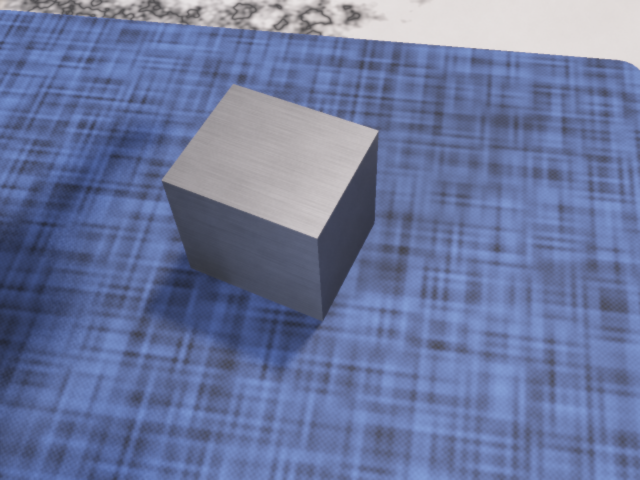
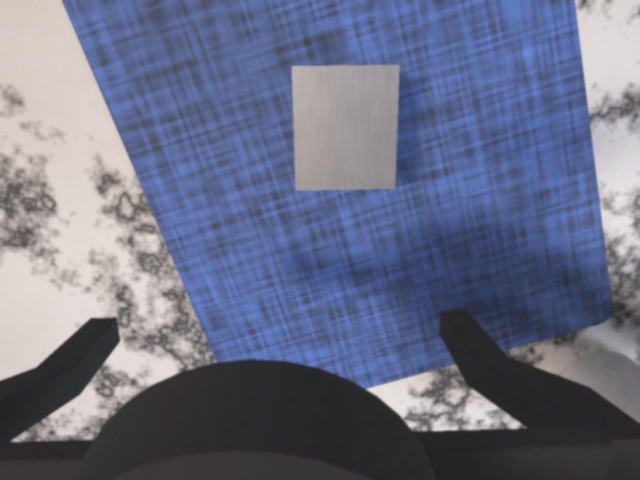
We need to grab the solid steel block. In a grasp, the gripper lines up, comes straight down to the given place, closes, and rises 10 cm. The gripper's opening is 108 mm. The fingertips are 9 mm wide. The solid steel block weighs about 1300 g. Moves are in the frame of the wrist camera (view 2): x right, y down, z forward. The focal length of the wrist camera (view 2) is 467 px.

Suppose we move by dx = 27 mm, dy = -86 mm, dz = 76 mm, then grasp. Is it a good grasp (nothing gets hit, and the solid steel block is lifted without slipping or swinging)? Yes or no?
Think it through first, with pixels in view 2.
Open fingertips: (239, 127) and (455, 125)
Their height above the table: 51 mm
Way in: clear.
The fingers overlap it by 6 mm from their tips.
Width at the pads: 50 mm
Once gripped, the pads press on it head-on.
Weight: about 1300 g
Center of mass: (341, 126), 2 mm horizontally from the middle of where it's gripped
The pads can hold that.
Answer: Yes

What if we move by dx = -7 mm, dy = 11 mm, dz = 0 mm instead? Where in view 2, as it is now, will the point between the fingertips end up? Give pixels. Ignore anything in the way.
(261, 359)
